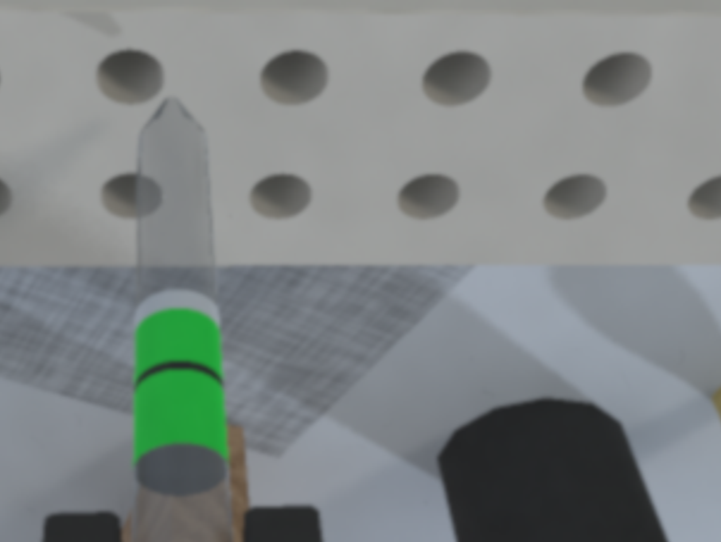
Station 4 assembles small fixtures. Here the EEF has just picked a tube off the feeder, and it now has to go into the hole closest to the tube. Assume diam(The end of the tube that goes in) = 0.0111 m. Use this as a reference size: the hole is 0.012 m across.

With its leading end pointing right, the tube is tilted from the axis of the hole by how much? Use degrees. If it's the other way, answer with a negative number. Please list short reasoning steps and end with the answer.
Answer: Leading end at (171, 103)
50 mm back along its center line: (177, 344)
If it were straight, that would be at (177, 344)
The difference has a component of 0.2 px right
At about 7.7 px/mm, that's 0.2 / 7.7 = 0.0 mm
Its tail end leans asin(0.0 / 50) = 0° that way
Final answer: 0
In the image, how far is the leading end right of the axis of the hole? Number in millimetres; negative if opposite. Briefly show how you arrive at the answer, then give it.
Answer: Leading end at (171, 103), hole at (130, 77)
Gap along the axis ≈ 7.5 mm
Pushed straight in, it lands at (171, 75)
Its miss has a component of 40.8 px right
Scale that way ≈ 5.82 px/mm
Offset = 40.8 / 5.82 = 7.0 mm
Final answer: 7.0
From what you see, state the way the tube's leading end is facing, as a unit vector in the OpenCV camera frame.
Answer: [-0.02, -0.64, 0.77]
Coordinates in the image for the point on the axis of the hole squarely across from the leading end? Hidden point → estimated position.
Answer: (129, 104)
